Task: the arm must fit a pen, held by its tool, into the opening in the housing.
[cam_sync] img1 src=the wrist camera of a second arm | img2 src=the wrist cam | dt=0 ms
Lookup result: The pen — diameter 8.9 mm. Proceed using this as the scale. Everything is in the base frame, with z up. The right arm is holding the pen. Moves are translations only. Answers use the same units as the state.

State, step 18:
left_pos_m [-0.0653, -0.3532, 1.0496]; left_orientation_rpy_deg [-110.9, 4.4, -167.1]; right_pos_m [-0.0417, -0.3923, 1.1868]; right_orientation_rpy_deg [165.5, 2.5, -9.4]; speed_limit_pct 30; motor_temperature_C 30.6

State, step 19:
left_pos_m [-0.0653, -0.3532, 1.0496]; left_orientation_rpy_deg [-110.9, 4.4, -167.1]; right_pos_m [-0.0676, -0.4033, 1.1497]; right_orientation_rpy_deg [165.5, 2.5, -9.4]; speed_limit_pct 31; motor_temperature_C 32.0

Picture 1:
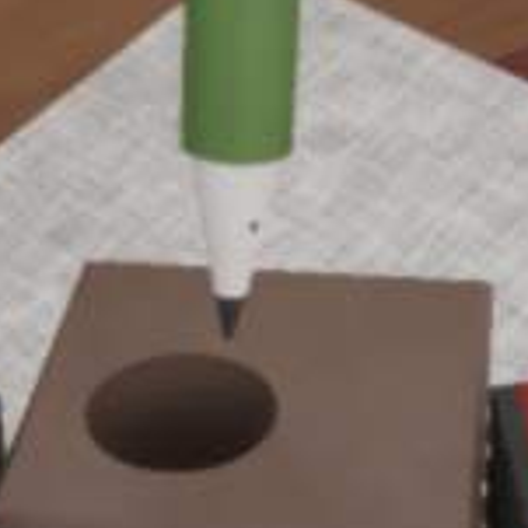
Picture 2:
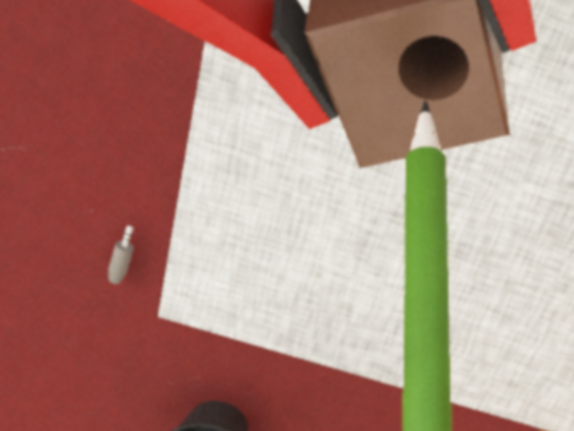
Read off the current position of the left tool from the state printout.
[-0.0653, -0.3532, 1.0496]
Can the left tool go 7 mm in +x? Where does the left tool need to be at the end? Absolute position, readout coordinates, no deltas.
[-0.0583, -0.3532, 1.0496]
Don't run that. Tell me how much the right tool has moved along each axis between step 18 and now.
[-0.0259, -0.0110, -0.0371]
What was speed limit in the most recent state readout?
31%
